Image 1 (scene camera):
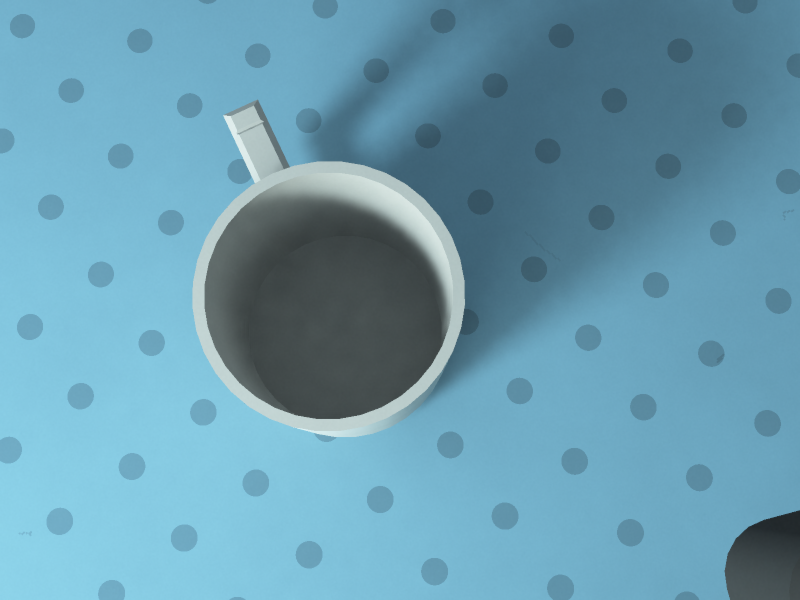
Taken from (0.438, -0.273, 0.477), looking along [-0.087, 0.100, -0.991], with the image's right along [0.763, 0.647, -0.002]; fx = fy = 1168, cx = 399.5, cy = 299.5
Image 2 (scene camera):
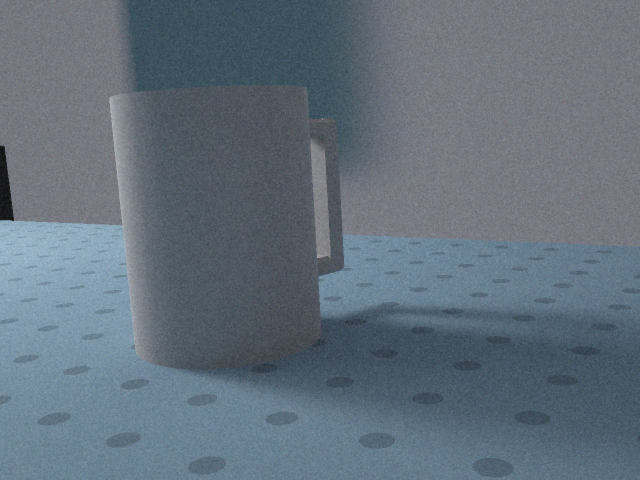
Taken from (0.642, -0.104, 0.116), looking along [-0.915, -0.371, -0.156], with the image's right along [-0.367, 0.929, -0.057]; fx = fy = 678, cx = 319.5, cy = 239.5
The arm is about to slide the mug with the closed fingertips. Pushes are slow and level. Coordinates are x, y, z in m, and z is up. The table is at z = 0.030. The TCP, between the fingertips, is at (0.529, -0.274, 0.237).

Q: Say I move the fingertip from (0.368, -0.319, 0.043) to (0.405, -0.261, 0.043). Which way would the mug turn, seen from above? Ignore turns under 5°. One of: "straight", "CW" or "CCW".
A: CCW

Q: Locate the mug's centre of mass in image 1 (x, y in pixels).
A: (331, 301)
